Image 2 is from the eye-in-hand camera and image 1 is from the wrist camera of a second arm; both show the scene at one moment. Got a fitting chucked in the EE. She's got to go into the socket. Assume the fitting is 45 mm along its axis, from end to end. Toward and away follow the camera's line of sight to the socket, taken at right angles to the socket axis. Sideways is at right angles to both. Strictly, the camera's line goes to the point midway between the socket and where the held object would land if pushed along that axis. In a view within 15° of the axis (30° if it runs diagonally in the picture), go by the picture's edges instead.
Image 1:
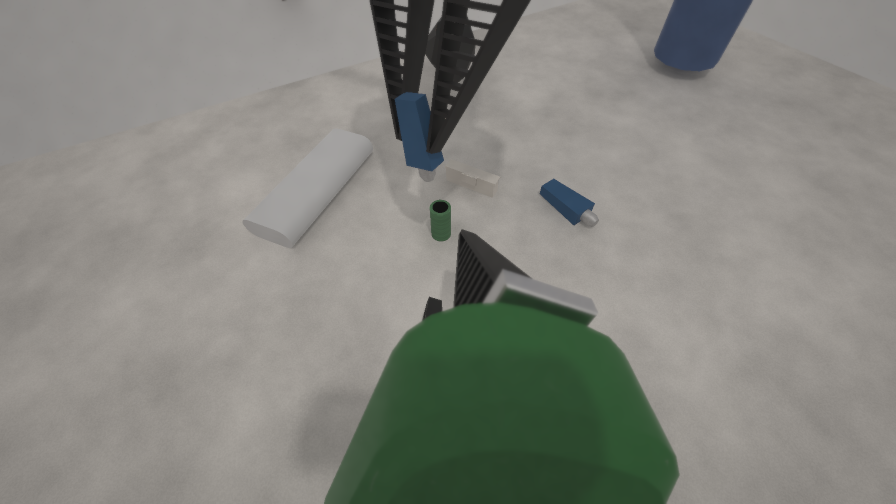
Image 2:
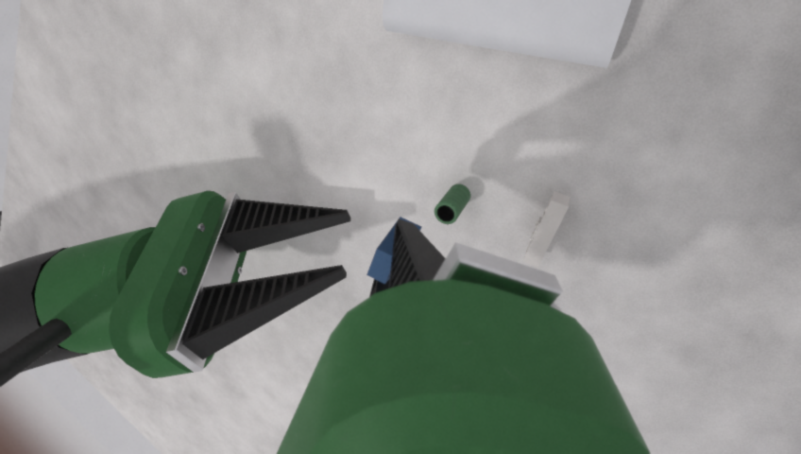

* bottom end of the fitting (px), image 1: (428, 178)
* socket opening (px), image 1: (440, 207)
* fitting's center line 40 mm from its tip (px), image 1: (412, 107)
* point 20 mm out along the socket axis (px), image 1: (439, 183)
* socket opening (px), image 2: (445, 213)
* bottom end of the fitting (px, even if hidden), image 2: (409, 231)
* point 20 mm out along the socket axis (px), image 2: (433, 230)
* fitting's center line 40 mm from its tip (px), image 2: (384, 261)
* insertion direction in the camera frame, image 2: [0.41, -0.45, 0.79]
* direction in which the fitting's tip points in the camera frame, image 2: [0.29, -0.29, 0.91]
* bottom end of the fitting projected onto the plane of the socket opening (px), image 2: (431, 205)
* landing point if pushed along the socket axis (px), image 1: (431, 215)

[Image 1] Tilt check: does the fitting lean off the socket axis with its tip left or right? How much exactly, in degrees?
right, 8°

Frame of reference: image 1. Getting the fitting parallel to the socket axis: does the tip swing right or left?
left

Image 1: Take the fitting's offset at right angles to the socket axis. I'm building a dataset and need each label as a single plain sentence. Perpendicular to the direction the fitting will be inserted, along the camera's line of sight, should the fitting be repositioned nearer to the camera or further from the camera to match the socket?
It should be repositioned further from the camera.

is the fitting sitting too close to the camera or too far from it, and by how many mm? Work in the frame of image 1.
too close to the camera, 7 mm

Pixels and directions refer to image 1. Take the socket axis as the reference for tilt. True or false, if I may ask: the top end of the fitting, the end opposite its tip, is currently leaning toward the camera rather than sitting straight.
False

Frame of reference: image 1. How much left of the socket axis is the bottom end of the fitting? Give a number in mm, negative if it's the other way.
6

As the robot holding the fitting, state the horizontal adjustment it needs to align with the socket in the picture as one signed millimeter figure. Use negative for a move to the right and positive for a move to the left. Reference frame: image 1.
-6 mm

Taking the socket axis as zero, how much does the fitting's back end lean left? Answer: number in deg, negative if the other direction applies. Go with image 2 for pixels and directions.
0

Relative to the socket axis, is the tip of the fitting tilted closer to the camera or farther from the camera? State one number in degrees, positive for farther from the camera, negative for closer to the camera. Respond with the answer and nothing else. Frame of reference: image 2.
13
